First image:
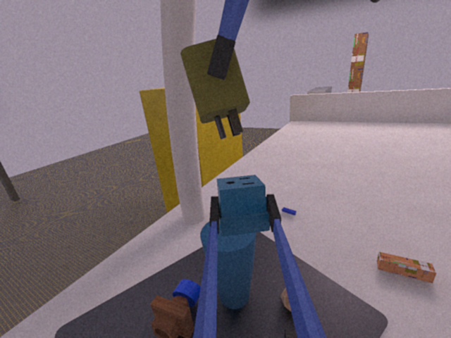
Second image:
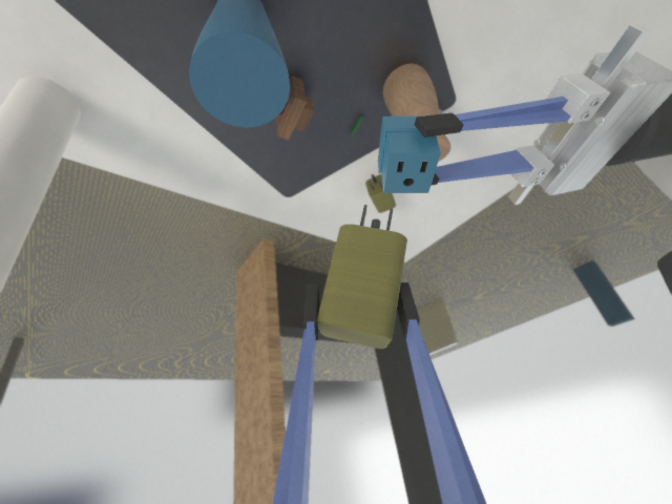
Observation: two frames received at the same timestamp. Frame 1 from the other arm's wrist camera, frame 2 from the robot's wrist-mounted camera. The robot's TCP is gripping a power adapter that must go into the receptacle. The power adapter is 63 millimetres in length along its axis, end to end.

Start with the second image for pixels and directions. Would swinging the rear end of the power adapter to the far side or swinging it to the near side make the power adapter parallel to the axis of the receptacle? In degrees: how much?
near side, 8.4°
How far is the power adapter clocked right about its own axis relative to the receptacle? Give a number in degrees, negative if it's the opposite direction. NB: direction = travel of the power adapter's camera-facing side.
0.0
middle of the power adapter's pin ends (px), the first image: [231, 136]
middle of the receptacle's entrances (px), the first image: [239, 181]
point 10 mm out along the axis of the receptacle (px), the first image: [238, 167]
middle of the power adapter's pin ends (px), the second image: [377, 214]
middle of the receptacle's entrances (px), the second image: [410, 174]
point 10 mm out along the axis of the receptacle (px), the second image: [412, 187]
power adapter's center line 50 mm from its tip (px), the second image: [358, 309]
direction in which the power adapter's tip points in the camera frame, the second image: [0.22, -0.90, 0.37]
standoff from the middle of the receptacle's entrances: 29.1 mm
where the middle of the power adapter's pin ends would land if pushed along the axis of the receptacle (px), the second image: [374, 175]
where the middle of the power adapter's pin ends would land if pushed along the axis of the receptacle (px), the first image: [233, 174]
